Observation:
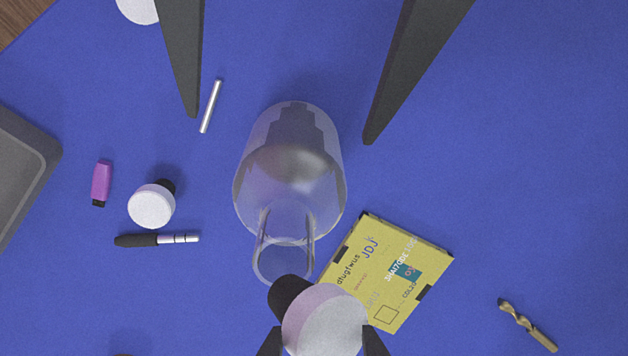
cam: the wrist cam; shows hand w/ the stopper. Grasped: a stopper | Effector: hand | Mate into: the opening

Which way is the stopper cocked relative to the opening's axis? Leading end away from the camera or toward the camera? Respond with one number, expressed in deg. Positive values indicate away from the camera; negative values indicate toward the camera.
12.9
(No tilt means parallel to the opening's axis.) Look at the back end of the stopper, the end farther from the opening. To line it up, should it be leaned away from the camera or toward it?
Away
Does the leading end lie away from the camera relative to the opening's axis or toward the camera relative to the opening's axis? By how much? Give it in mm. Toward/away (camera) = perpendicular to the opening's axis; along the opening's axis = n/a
5.7 mm away
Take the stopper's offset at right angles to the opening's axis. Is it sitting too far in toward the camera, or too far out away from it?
Too far out away from it
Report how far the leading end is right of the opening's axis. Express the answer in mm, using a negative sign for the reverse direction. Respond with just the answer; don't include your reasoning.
2.0
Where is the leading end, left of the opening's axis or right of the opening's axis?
Right
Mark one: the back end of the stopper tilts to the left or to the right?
right
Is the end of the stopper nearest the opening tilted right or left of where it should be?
left
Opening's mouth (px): (283, 264)
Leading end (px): (286, 293)
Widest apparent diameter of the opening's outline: 52 px
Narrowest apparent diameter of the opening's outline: 43 px
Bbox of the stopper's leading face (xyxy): [267, 273, 304, 313]
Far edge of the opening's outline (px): (281, 285)
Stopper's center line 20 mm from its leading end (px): (315, 319)
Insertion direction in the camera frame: [-0.01, -0.41, 0.91]
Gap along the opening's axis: 10.3 mm
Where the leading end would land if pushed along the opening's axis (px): (287, 276)
